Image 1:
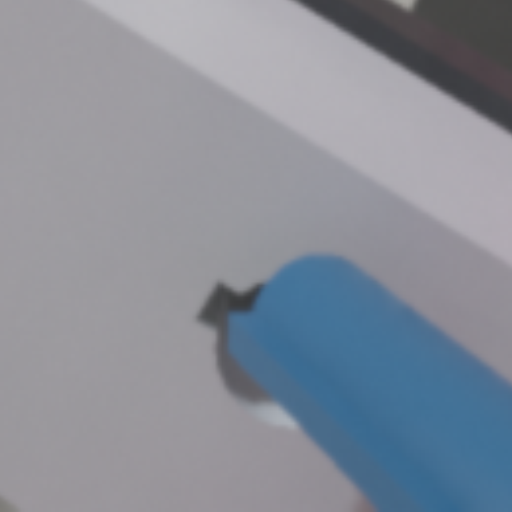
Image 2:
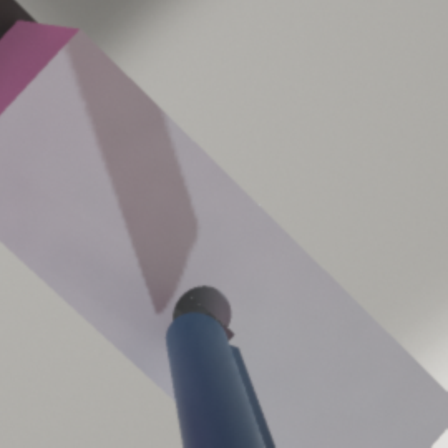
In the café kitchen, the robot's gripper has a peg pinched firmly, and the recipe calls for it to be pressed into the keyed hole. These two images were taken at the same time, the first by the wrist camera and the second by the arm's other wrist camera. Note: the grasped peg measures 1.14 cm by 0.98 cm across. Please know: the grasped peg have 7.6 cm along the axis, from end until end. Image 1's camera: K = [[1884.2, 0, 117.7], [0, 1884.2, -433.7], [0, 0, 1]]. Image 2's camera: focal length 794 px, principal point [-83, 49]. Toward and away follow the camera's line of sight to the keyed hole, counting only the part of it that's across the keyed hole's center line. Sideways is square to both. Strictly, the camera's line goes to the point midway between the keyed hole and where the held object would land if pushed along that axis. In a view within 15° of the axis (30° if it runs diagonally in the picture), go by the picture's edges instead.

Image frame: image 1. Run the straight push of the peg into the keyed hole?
No. Swing the peg's tail end 20.4° left and 4.0° to the far side, pivoting on its tip. Roll it 30.2° clockwise, as seen from its tail end. Shift the peg 1.9 mm left and 3.3 mm to the far side. Then guide it straight in.
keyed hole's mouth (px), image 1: [289, 352]
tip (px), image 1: [317, 325]
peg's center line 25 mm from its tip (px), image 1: [474, 465]
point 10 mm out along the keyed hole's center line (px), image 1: [288, 414]
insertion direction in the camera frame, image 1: [0.10, 0.00, 1.00]
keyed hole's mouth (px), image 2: [202, 316]
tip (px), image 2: [196, 341]
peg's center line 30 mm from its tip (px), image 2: [220, 438]
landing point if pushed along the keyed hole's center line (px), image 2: [186, 333]
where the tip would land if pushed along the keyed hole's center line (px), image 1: [316, 306]
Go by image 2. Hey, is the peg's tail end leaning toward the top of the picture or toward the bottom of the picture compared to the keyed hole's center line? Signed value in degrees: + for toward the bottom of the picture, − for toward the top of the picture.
13.1
